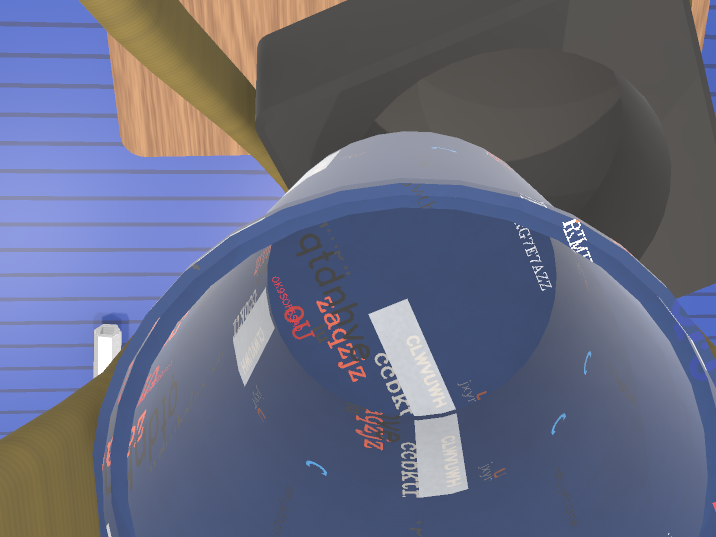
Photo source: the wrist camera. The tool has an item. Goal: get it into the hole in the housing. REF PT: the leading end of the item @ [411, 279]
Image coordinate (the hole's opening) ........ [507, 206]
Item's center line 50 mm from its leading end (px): [415, 434]
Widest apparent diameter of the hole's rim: 340 px
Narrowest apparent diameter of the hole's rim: 277 px
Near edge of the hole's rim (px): [464, 59]
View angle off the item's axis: 17.9°
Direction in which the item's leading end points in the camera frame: [0.00, -0.19, 0.98]
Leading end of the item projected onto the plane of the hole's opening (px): [398, 222]

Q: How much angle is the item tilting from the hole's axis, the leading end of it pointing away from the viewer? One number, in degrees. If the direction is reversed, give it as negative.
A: 20.6

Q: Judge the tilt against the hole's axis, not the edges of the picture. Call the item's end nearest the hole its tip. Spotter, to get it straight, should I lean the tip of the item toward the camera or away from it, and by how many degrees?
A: Toward the camera, 20.6°

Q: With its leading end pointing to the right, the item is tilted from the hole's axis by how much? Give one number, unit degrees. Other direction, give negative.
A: 1.4
